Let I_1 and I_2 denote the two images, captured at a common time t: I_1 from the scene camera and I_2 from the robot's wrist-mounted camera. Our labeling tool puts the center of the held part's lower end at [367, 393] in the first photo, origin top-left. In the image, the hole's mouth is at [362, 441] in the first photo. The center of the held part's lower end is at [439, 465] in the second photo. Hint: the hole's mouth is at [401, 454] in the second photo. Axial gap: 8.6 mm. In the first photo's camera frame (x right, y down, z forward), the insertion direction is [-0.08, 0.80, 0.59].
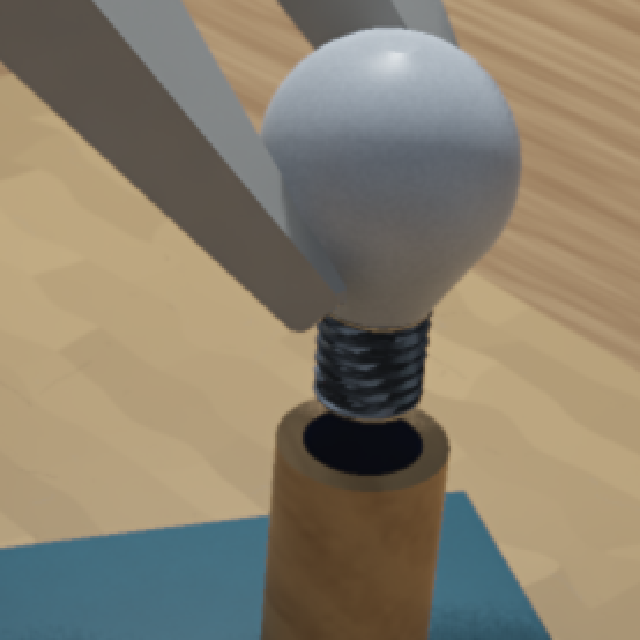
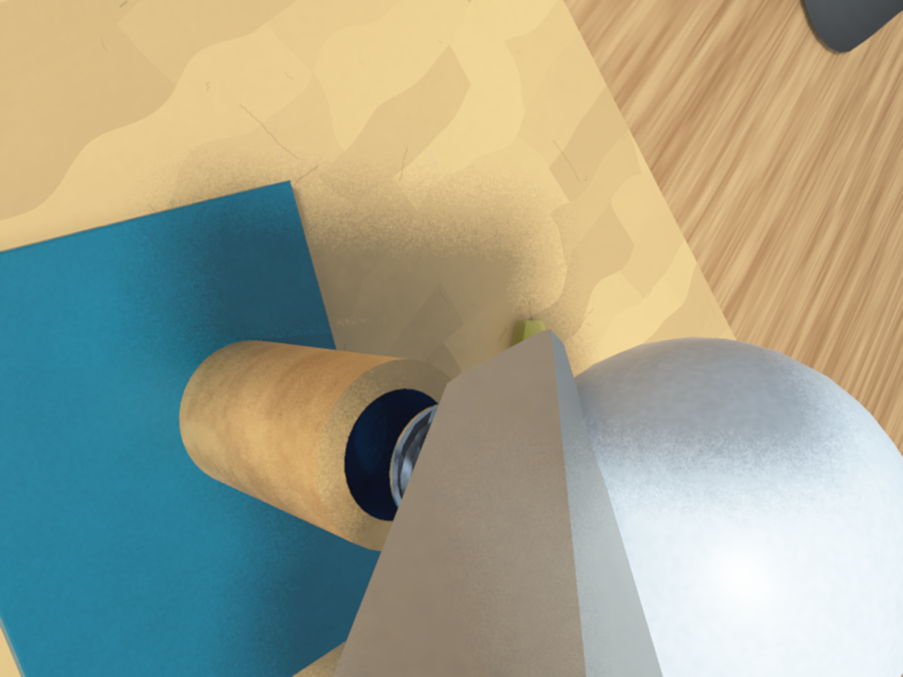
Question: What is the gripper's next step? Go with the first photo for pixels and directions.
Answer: It's lined up and straight, so push it straight in.
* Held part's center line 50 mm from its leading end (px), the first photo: [395, 92]
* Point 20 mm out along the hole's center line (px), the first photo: [373, 328]
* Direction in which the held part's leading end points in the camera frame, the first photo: [-0.08, 0.80, 0.60]
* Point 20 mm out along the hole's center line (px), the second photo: [499, 482]
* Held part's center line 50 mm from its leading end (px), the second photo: [815, 571]
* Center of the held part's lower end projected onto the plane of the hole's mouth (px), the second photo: [401, 455]
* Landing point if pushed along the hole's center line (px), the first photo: [362, 441]

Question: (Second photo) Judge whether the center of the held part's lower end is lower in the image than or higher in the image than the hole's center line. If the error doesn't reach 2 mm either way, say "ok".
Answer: ok
